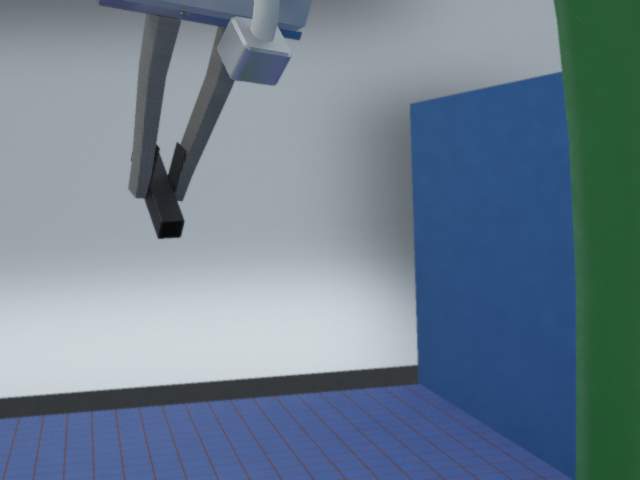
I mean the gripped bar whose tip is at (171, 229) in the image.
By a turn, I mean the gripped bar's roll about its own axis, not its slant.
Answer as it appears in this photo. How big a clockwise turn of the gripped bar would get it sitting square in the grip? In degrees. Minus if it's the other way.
10.8

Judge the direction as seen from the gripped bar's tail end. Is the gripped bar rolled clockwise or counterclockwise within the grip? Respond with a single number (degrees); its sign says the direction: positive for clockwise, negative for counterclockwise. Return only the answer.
10.8

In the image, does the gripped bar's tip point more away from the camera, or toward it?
toward
